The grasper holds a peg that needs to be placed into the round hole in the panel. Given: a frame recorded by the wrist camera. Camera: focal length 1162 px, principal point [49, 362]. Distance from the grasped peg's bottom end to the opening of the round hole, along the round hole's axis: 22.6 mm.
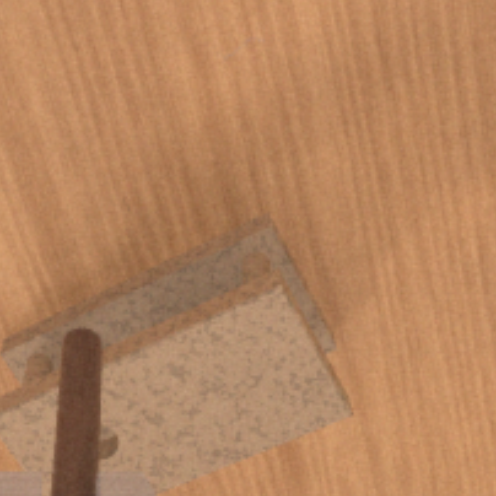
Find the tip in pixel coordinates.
[82, 345]
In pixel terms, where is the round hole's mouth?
[96, 442]
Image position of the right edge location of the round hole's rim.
[118, 444]
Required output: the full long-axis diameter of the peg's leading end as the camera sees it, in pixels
40 px
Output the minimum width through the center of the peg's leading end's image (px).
33 px
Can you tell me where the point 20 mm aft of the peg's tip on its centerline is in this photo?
[77, 429]
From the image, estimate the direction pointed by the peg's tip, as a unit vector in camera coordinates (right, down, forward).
[0.05, -0.56, 0.83]
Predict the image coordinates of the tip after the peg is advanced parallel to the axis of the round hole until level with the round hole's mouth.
[90, 271]
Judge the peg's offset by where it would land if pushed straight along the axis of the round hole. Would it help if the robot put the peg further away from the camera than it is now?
Yes
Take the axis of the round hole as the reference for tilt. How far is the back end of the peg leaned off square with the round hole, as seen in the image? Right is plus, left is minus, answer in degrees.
1.8°
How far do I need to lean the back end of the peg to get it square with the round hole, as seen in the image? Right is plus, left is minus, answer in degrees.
-1.8°
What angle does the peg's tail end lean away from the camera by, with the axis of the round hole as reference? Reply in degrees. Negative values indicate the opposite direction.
1.3
